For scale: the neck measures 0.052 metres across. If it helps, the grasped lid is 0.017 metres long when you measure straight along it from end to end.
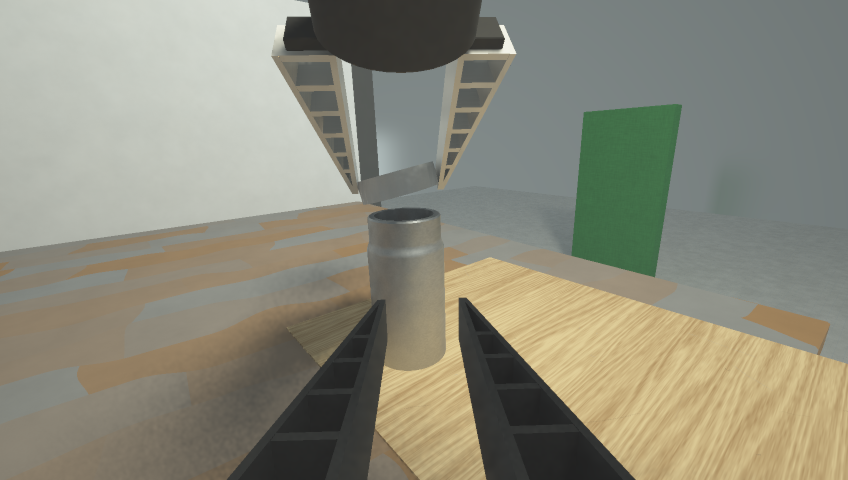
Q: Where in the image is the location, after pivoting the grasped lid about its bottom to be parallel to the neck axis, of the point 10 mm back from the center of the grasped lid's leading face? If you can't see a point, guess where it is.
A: (400, 180)
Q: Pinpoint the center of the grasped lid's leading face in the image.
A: (401, 193)
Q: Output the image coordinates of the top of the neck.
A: (404, 214)
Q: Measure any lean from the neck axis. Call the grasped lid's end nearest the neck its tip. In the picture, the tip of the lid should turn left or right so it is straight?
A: left
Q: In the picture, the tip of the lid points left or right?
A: right
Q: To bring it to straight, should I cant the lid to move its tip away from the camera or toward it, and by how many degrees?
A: Tip away from the camera, 5°
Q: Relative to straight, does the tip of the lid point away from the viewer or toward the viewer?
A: toward
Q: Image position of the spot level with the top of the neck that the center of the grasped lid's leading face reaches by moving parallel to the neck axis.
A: (401, 209)
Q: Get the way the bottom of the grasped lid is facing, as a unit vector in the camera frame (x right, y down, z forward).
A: [0.26, 0.94, 0.20]
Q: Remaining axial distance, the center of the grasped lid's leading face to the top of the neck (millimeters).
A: 12.2 mm
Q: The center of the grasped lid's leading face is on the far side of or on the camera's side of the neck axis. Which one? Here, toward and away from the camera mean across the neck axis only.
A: Far side
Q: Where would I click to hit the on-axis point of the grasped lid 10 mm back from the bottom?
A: (397, 180)
